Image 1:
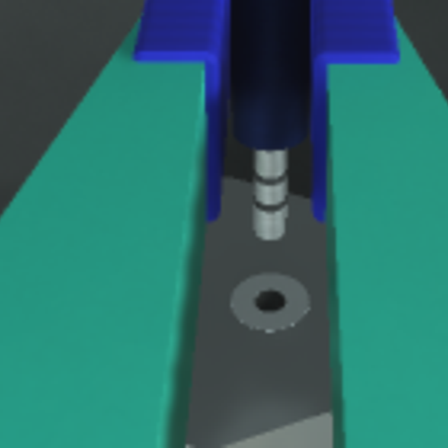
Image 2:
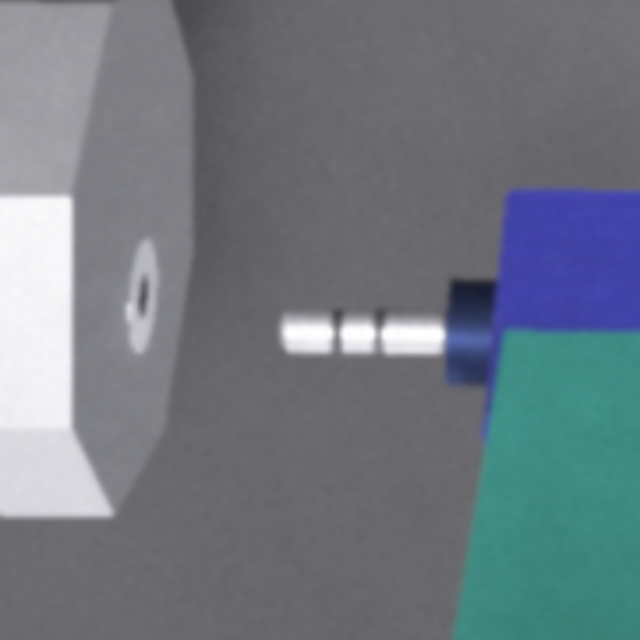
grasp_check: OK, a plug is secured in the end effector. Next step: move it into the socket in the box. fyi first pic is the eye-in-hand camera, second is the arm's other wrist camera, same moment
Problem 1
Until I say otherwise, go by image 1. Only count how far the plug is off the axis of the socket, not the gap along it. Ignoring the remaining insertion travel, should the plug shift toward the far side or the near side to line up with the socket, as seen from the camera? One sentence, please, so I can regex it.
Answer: It should shift toward the far side.

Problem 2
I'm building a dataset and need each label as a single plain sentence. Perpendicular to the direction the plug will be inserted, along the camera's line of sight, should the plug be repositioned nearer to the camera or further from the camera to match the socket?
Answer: It should be repositioned further from the camera.

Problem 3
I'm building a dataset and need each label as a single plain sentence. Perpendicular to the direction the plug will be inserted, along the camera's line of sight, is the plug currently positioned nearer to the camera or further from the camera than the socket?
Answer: It is positioned nearer to the camera.
